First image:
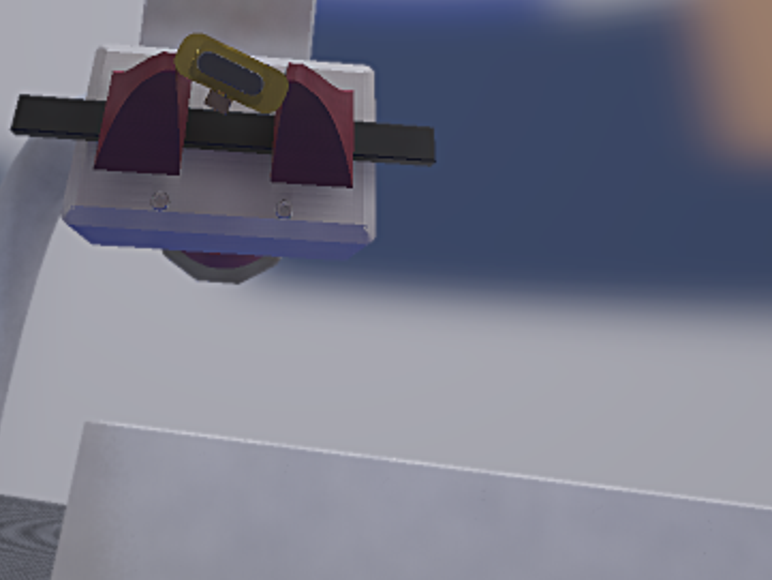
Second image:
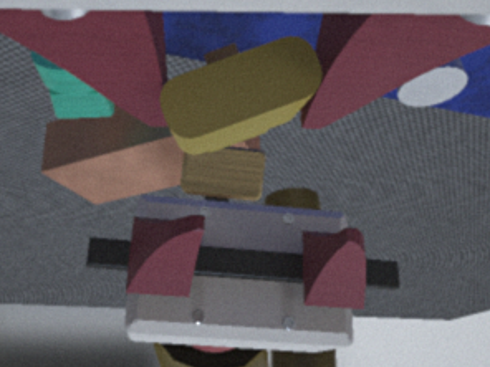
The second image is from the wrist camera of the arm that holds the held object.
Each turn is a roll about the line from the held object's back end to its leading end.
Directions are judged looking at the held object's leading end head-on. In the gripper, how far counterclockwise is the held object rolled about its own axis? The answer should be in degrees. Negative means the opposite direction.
-20.8
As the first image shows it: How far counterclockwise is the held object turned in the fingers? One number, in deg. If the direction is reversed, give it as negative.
-20.8
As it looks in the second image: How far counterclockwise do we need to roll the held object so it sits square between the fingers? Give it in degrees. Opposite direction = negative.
-20.8
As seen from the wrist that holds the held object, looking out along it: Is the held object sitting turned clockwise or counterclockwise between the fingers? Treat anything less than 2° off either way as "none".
Counterclockwise
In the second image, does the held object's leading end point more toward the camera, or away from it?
Away
